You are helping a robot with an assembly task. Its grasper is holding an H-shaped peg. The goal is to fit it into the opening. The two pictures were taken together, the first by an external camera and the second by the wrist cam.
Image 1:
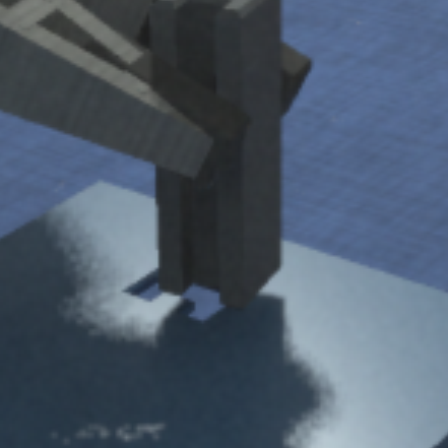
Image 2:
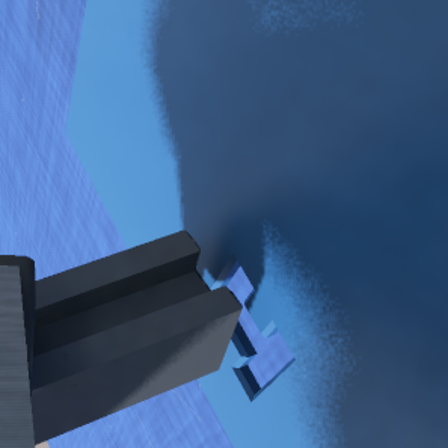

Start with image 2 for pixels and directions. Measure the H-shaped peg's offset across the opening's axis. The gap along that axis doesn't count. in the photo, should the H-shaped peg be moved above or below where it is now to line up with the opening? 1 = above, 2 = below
2
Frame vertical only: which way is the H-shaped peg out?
Toward the top
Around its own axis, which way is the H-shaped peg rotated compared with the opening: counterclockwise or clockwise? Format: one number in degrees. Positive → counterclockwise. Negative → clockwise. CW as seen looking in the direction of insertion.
11
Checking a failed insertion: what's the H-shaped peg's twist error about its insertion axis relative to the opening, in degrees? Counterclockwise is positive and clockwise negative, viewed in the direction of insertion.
11°
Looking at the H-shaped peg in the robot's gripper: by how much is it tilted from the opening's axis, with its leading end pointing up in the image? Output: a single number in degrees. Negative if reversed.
0
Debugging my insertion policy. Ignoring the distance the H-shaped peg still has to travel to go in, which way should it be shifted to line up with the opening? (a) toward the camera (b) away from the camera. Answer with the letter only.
a
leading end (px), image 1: (220, 283)
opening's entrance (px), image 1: (192, 285)
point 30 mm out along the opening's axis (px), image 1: (187, 66)
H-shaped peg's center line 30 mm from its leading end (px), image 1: (217, 61)
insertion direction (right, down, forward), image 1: [0.05, 0.89, 0.45]
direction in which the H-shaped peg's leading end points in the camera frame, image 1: [0.05, 0.89, 0.45]
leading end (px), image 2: (207, 299)
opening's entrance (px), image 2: (242, 331)
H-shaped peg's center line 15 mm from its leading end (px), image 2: (84, 346)
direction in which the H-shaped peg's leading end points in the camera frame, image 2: [0.90, -0.34, 0.27]
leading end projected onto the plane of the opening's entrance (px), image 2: (222, 293)
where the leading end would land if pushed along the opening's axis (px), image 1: (221, 297)
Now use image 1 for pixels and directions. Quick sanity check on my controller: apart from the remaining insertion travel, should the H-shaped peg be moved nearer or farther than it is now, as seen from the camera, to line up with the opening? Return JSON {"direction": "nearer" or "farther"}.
{"direction": "farther"}
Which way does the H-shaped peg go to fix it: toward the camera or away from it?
Away from the camera, 3.1 mm.
